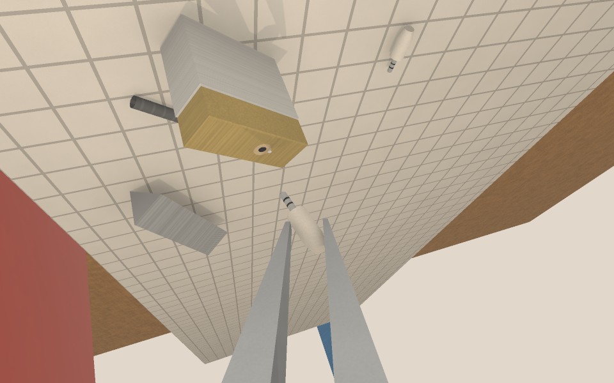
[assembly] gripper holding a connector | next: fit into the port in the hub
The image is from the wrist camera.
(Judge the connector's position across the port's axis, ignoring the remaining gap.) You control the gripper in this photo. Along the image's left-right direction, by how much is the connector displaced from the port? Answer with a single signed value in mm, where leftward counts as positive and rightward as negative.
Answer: -2.3 mm
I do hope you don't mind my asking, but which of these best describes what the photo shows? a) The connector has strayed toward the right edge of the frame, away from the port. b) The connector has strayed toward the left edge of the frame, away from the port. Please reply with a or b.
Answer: a
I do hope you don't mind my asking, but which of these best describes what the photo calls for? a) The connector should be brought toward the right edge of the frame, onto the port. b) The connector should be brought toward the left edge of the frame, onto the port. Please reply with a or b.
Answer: b
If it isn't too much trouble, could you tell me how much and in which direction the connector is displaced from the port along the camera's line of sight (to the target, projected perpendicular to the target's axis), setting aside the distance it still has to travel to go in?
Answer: 1.6 mm away from the camera
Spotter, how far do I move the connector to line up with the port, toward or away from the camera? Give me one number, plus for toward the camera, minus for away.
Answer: +1.6 mm
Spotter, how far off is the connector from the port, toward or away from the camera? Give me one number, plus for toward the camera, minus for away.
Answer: -1.6 mm
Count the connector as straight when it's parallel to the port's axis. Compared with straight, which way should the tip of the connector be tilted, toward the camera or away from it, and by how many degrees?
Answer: Toward the camera, 8.9°
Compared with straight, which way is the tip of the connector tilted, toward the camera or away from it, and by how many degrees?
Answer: Away from the camera, 8.9°
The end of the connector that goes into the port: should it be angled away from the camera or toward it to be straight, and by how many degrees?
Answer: Toward the camera, 8.9°
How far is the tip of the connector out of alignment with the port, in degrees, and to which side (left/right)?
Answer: 12.7 degrees, left
